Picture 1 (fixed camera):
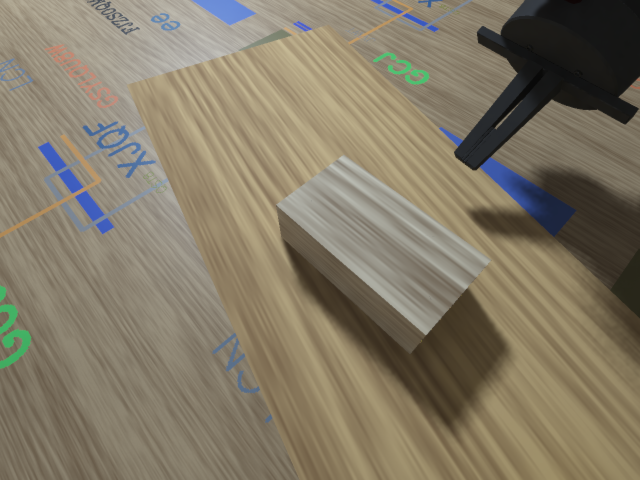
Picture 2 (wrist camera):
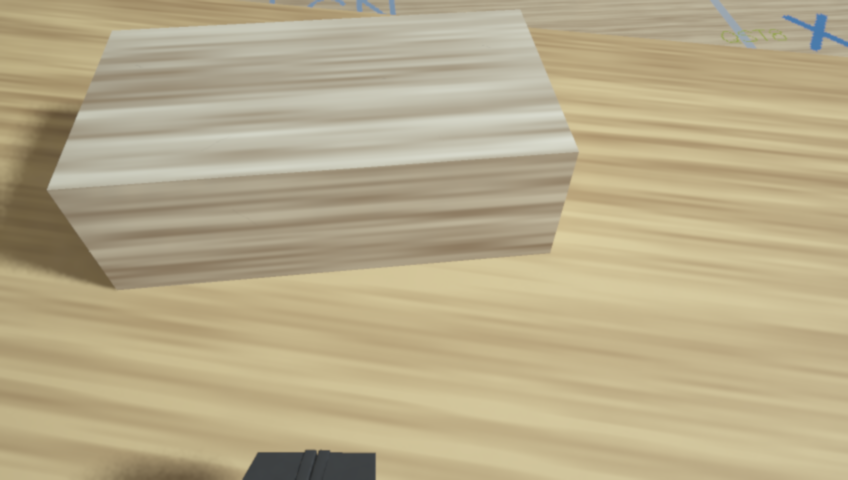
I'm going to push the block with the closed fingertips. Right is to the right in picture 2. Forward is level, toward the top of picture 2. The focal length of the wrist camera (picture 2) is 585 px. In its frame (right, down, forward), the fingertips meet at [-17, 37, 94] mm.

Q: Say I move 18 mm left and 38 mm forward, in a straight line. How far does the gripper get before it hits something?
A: All the way

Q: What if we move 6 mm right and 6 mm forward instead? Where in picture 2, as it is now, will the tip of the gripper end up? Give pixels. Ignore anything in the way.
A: [361, 430]

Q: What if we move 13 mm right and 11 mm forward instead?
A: [399, 405]

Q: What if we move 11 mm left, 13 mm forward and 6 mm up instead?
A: [253, 376]
